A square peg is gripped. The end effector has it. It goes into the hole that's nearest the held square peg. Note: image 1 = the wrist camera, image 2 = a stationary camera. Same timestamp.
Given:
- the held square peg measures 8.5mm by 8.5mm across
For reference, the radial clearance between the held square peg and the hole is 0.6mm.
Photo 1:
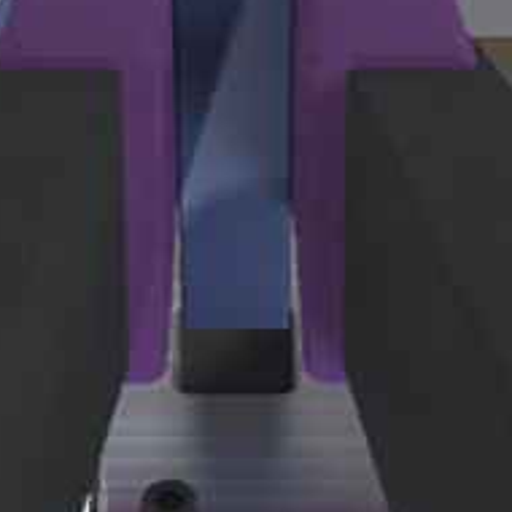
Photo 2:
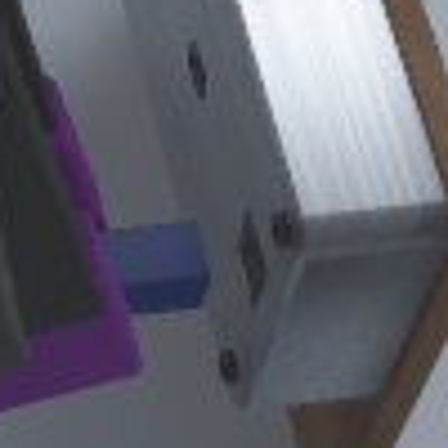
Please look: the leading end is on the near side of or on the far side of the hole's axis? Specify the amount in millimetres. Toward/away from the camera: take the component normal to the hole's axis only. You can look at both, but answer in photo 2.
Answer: 0.1 mm to the near side
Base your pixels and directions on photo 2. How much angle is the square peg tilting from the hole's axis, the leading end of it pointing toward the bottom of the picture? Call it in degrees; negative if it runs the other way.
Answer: 0
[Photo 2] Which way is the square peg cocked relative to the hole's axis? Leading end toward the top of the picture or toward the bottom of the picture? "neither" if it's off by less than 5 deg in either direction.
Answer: neither
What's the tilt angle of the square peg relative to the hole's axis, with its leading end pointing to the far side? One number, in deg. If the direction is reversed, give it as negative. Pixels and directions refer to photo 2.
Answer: 0
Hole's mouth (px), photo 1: [235, 344]
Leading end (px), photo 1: [235, 288]
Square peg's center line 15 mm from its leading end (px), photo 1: [234, 151]
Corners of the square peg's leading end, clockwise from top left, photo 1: [182, 249], [287, 249], [290, 328], [181, 329]
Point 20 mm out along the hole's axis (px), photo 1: [234, 168]
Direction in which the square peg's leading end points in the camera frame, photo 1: [0.01, 0.78, 0.62]
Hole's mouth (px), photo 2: [250, 259]
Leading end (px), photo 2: [198, 264]
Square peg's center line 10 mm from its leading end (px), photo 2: [122, 273]
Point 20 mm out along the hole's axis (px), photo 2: [98, 276]
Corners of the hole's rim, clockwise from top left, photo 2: [248, 207], [267, 274], [253, 311], [234, 244]
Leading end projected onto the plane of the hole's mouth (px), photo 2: [250, 258]
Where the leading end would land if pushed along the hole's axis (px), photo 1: [235, 346]
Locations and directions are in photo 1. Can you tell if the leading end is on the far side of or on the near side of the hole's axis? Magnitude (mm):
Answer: 0.2 mm to the near side
